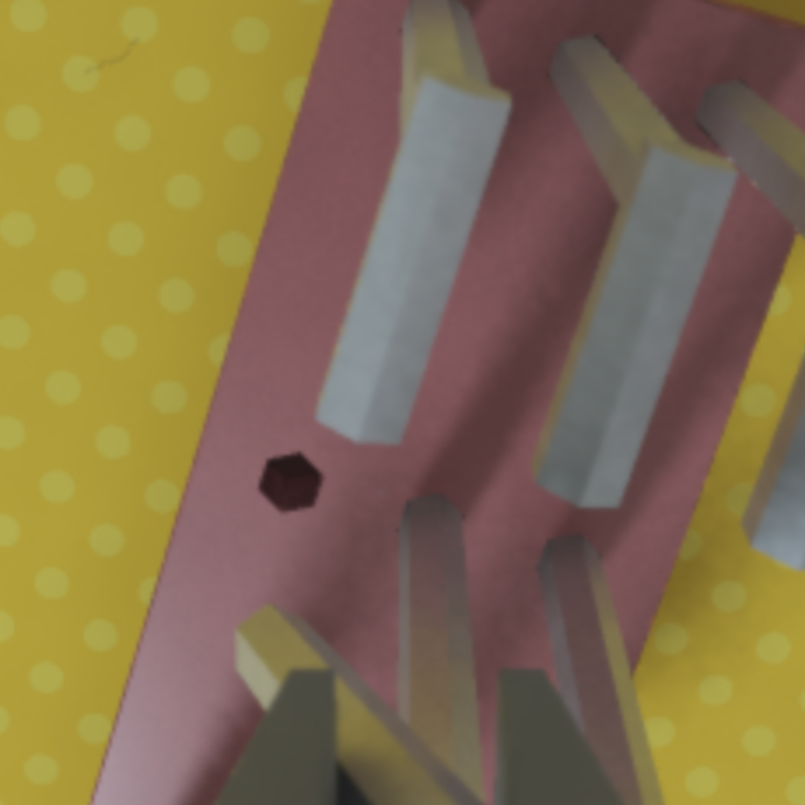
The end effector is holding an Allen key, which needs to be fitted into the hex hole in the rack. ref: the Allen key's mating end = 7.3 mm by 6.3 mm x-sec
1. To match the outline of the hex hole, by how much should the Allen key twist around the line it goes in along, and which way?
Clockwise, 17.1°.
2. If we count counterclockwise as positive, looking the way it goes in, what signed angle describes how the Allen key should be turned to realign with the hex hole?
-17.1°
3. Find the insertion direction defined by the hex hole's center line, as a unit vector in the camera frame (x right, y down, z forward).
[0.00, -0.18, 0.98]
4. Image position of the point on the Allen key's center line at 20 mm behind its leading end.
[322, 706]
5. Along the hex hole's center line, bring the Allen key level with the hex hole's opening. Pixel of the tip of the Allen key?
[296, 480]
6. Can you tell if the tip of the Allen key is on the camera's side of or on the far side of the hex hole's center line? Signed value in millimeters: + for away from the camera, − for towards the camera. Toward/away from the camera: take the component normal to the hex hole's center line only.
-0.4
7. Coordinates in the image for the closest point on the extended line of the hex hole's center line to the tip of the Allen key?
[263, 645]
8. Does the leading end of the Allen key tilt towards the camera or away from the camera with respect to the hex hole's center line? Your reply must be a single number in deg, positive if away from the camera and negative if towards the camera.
19.2
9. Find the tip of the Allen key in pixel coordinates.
[269, 643]
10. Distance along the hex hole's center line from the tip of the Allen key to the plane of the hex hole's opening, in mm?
33.6 mm
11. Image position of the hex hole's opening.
[290, 482]
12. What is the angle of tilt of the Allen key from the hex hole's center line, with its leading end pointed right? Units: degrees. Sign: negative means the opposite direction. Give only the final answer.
-13.9
